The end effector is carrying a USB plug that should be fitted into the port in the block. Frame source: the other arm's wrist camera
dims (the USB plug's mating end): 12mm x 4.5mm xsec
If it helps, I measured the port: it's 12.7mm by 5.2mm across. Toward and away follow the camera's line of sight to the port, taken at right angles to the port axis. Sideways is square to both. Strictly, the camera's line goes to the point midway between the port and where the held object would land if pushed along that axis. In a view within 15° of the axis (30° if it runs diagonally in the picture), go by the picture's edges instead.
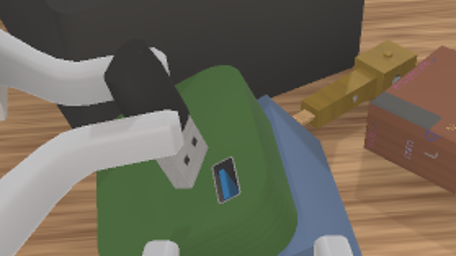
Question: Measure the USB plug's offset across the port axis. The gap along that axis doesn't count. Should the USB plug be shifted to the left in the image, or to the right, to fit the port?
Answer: It should be shifted to the right.

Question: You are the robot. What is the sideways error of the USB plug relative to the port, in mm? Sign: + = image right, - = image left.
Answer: -4.4 mm

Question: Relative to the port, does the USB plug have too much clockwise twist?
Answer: Yes.

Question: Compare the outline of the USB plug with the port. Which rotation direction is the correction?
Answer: Counterclockwise

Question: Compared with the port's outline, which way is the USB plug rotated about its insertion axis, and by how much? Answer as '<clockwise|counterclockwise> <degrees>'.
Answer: clockwise 27.2

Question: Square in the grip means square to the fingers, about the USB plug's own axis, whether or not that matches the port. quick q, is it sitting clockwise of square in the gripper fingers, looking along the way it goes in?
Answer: yes

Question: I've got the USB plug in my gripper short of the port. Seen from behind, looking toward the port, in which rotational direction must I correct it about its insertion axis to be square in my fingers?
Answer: Counter-clockwise

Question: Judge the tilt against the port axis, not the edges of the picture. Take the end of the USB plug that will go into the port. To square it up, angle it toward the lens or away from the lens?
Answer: Toward the lens

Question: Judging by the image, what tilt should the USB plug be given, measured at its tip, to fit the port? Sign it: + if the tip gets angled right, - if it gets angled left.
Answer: 4.8°

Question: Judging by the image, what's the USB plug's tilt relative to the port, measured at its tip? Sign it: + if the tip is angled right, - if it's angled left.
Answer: -4.8°

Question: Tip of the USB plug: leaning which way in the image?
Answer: Left
